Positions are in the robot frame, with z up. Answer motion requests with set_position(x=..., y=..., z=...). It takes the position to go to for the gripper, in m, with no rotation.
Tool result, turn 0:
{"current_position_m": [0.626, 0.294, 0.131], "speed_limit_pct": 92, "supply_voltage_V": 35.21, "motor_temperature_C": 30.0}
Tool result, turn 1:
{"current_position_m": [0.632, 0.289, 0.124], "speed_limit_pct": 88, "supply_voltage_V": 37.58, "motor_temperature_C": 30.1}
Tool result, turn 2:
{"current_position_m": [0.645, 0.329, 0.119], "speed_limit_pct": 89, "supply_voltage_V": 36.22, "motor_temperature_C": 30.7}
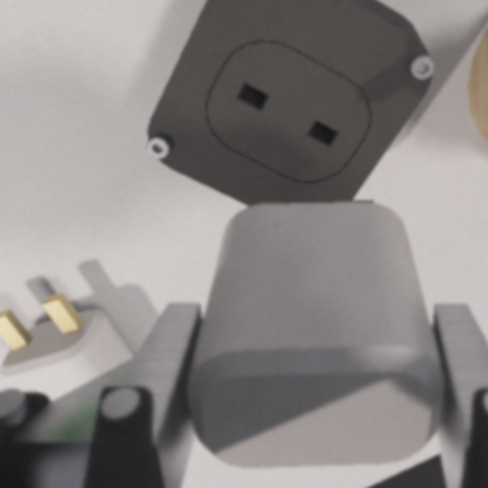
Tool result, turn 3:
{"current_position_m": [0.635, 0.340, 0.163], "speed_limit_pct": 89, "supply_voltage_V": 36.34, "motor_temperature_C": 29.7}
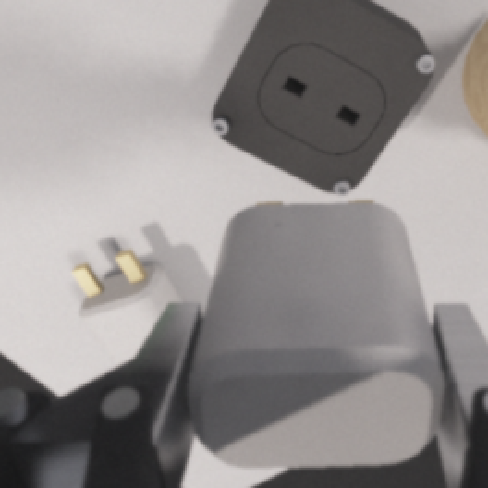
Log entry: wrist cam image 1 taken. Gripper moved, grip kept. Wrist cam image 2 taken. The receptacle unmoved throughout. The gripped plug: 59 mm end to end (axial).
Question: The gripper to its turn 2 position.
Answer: set_position(x=0.645, y=0.329, z=0.119)

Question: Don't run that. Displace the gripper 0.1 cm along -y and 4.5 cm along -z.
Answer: set_position(x=0.635, y=0.339, z=0.118)
